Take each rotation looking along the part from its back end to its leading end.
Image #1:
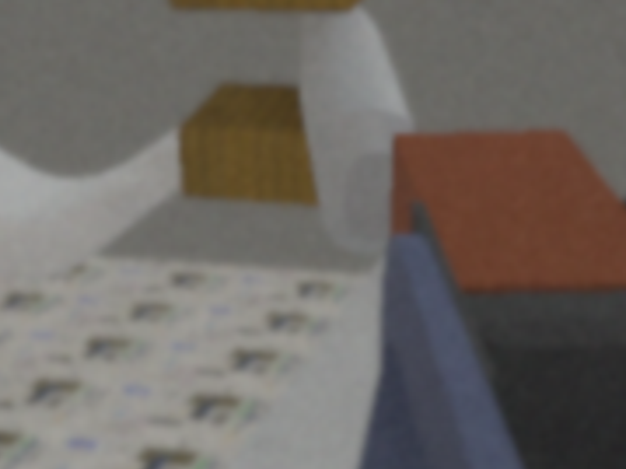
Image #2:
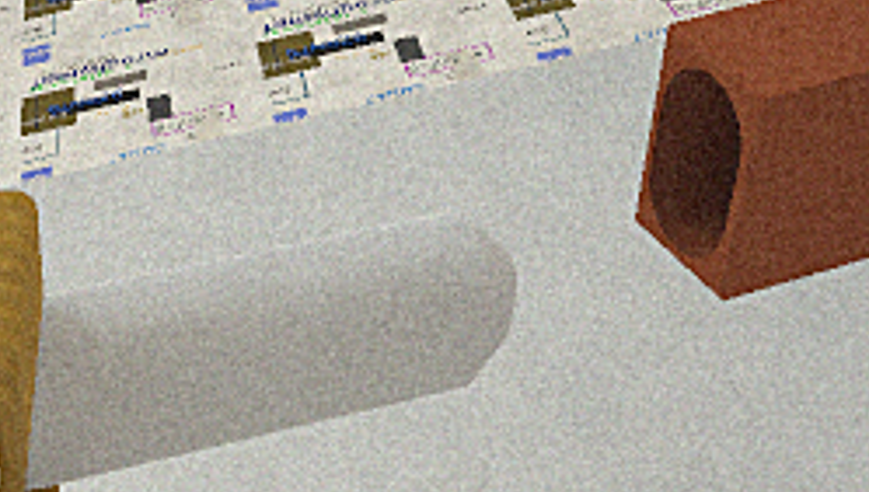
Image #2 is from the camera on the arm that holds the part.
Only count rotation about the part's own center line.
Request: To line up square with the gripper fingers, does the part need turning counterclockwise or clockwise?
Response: clockwise
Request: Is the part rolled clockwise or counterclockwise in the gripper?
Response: counterclockwise
